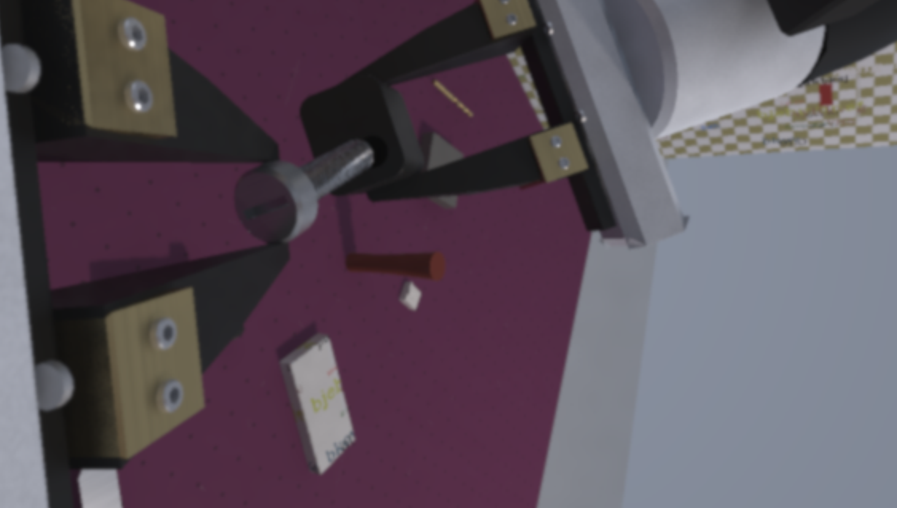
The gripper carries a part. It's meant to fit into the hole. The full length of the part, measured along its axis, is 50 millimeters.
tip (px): [359, 154]
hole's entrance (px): [372, 151]
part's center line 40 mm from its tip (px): [288, 194]
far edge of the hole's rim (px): [356, 150]
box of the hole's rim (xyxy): [356, 135, 388, 168]
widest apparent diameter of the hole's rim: 33 px
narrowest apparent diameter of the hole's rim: 31 px
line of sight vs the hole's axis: 17°
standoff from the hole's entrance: 12 mm
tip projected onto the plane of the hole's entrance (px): [370, 156]
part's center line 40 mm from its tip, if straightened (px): [308, 149]
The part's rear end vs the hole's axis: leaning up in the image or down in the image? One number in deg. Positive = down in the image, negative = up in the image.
17
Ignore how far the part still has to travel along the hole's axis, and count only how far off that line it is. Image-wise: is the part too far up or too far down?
Too far down
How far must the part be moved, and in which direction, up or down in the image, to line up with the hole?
1 mm up
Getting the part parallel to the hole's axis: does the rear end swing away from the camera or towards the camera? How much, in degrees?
towards, 7°
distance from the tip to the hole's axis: 1 mm
